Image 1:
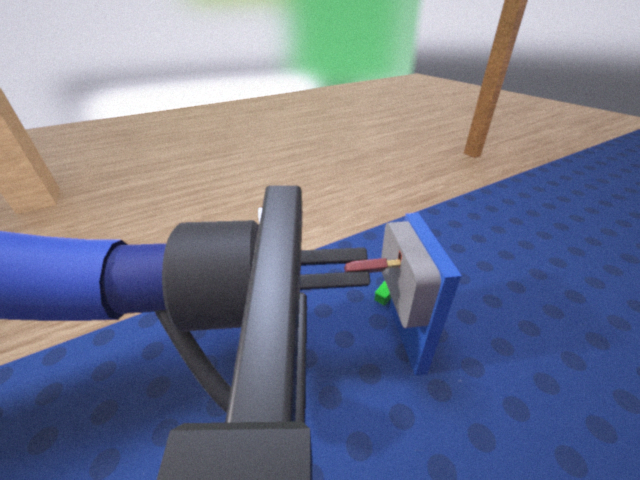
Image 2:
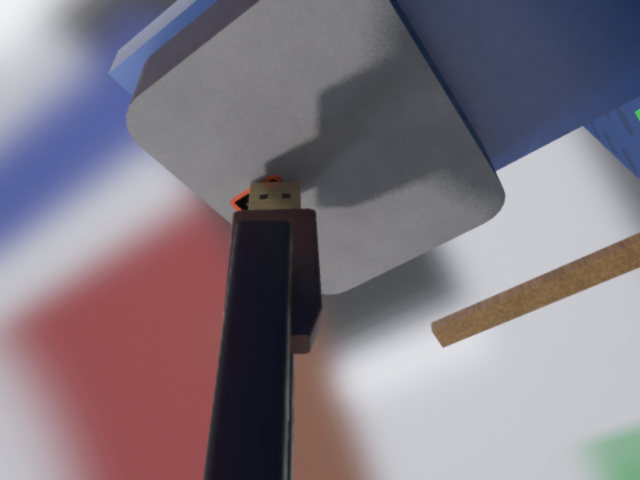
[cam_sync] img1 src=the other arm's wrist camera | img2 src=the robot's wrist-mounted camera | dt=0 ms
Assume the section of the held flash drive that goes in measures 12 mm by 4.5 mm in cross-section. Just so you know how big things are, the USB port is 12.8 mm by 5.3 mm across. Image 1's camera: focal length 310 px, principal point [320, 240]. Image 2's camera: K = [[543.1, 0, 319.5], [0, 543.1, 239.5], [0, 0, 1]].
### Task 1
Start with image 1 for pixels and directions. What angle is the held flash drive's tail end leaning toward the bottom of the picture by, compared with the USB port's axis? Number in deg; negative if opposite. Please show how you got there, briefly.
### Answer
Tip at [398, 263]
30 mm back along its center line: [363, 267]
If it were straight, that would be at [363, 266]
The difference has a component of 0.4 px toward the bottom of the picture
At about 1.19 px/mm, that's 0.4 / 1.19 = 0.3 mm
Its tail end leans asin(0.3 / 30) = 1° that way, so its tip points toward the top of the picture
Final answer: 1

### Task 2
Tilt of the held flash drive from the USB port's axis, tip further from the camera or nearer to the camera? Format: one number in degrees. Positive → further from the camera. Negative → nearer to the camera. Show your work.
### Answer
If it were straight, the held flash drive would be seen about 72° from end-on
It's seen about 71° from end-on
Its tail end leans 72 - 71 = 1° nearer to the camera, so its tip points further from the camera
Final answer: 1

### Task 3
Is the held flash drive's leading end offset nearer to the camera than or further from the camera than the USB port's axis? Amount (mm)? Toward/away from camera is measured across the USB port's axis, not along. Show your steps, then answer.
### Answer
Image 1: tip at [398, 263], USB port at [399, 259]
Image 2: tip at [275, 188], USB port at [260, 196]
Let g be the gap along the axis, d the offset away from image 1's camera, and s the offset downward in image 1
s ≈ 3.3 mm
In image 1 it looks 1.3 mm out along the axis: 0.95 g + 0.31 d = 1.3
In image 2 it looks 3.7 mm across the axis (right is positive): 0.99 d + 0.11 s = 3.7
Solving: g = 0.3 mm, d = 3.4 mm
Final answer: further, 3.4 mm

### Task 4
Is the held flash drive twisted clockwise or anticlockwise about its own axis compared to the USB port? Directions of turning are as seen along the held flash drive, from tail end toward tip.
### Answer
clockwise

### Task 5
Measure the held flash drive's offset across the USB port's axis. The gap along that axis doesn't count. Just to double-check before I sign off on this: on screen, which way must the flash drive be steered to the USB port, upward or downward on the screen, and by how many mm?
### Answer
Upward, 3.3 mm
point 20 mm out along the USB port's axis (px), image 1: [376, 261]
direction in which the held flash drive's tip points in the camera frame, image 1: [0.99, -0.09, 0.09]
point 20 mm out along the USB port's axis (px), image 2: [258, 255]
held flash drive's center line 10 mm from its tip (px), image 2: [275, 215]
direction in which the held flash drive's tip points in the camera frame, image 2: [-0.05, -0.70, 0.72]
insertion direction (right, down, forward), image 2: [-0.06, -0.71, 0.71]
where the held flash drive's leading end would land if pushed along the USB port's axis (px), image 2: [275, 188]
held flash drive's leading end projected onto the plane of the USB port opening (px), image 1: [398, 263]

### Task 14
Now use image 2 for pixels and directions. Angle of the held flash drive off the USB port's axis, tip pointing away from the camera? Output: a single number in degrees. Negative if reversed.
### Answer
1

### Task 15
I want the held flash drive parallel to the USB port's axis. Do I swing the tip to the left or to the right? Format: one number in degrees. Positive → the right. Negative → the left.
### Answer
-1

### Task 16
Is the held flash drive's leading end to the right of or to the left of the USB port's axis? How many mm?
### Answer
right, 3.7 mm

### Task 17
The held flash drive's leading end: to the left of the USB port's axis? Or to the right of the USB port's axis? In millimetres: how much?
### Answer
right, 3.7 mm
